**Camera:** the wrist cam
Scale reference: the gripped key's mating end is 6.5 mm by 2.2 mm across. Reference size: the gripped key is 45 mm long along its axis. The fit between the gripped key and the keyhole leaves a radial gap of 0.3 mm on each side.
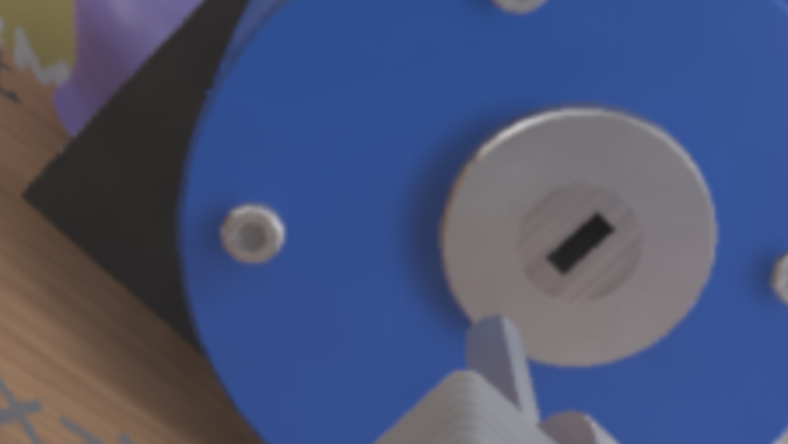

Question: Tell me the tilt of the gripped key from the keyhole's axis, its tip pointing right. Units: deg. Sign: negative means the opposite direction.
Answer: -1
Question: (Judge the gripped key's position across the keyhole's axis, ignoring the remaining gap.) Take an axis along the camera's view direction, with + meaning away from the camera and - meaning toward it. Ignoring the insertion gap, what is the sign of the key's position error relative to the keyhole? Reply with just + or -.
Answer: +
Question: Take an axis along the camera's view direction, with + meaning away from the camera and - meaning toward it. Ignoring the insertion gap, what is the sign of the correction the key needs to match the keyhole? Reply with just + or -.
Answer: -
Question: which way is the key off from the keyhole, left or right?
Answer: left
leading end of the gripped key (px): [481, 332]
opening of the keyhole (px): [579, 243]
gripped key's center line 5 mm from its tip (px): [485, 355]
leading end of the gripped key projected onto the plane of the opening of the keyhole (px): [474, 271]
